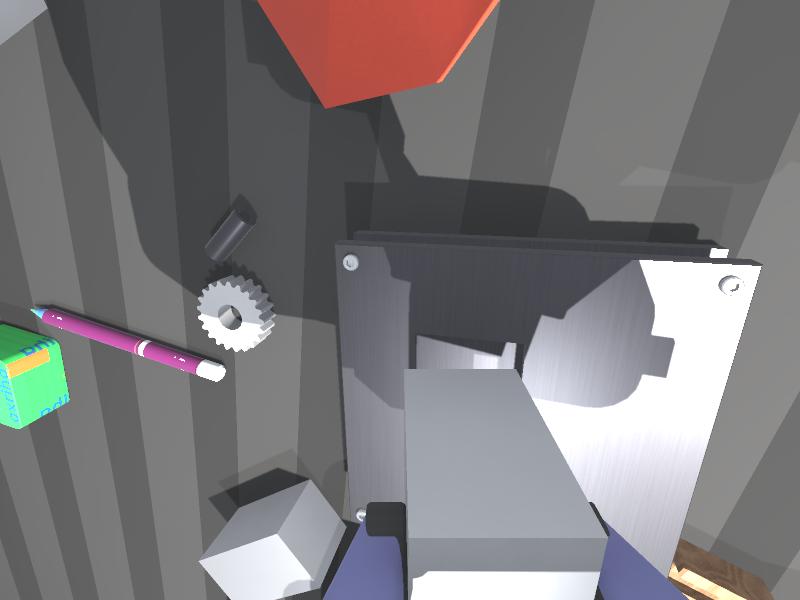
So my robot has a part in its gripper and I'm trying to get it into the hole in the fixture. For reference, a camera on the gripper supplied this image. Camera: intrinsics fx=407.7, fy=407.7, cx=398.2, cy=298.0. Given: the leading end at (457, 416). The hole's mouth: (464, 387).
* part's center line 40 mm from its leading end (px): (486, 546)
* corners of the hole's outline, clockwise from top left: (411, 332), (525, 344), (515, 440), (411, 424)
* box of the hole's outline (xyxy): [411, 332, 525, 440]
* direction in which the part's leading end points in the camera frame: [0.00, -0.33, 0.94]
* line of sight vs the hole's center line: 32°
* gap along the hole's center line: 15 mm
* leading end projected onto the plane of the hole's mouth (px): (463, 387)
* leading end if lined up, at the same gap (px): (458, 416)
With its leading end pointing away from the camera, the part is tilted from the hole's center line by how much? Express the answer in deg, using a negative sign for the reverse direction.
+2
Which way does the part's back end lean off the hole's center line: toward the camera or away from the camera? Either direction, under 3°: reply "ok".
ok
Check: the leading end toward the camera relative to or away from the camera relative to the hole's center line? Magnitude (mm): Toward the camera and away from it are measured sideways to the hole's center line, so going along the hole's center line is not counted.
0 mm
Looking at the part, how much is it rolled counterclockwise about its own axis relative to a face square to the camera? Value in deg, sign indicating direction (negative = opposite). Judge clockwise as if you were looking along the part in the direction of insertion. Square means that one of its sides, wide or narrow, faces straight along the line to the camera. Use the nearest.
-13
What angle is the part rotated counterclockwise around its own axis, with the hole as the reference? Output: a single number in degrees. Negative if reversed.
0
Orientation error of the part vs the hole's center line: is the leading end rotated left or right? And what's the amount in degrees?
left, 14°
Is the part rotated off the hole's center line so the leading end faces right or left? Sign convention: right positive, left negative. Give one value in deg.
-14
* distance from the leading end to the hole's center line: 0 mm
